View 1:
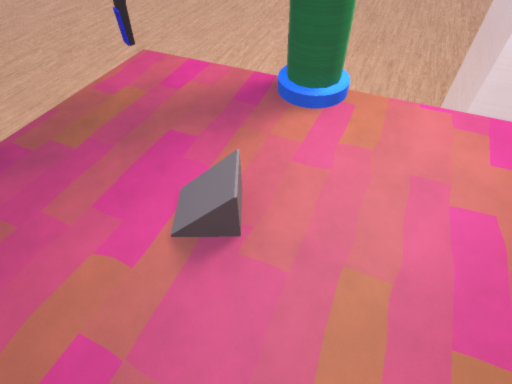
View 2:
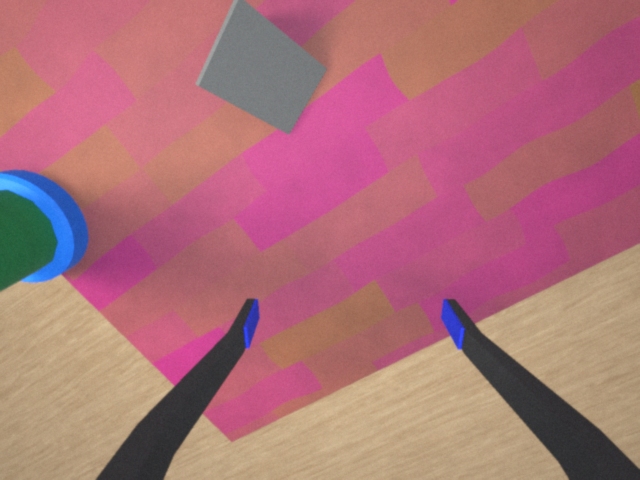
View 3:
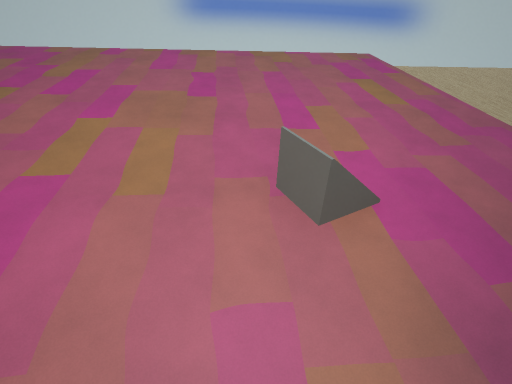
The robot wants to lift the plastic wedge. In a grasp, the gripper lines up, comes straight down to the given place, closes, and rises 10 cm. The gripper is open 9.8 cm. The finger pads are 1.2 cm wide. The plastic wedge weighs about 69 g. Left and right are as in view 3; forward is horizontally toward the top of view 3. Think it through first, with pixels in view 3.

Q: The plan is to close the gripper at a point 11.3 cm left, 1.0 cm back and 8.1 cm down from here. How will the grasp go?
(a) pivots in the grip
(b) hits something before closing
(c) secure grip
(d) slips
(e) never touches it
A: Open fingertips: (345, 230) and (375, 155)
Their height above the table: 2.1 cm
Way in: clear.
The fingers overlap it by 0.8 cm from their tips.
They meet a corner or a slope.
That's too steep for friction to hold.
Answer: d
